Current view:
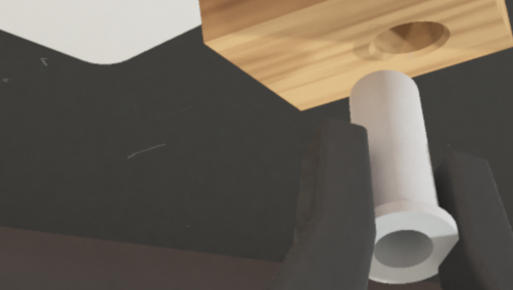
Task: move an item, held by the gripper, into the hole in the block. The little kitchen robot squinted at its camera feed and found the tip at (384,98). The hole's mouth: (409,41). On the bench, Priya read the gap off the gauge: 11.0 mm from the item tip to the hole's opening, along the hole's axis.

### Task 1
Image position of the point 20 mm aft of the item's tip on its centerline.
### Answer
(394,181)
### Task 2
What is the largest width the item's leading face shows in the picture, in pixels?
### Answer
69
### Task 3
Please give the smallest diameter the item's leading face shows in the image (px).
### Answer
54
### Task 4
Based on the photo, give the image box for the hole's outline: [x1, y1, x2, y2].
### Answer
[373, 23, 444, 58]
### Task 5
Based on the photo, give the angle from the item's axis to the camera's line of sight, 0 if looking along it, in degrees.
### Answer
40
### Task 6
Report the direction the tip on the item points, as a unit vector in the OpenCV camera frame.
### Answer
[-0.07, -0.75, 0.66]
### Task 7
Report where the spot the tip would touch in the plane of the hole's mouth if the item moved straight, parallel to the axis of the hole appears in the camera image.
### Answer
(373,39)
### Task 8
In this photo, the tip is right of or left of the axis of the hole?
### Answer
Left
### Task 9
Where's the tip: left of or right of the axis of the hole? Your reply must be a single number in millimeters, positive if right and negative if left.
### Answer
-6.2
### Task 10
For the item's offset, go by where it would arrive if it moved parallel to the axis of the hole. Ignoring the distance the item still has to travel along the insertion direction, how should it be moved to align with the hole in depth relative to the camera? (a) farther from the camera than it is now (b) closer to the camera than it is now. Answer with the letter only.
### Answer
a
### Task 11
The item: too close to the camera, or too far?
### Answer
Too close
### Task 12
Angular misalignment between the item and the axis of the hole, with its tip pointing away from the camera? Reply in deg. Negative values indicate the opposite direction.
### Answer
+29
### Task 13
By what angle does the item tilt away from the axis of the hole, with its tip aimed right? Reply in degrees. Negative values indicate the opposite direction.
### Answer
+1
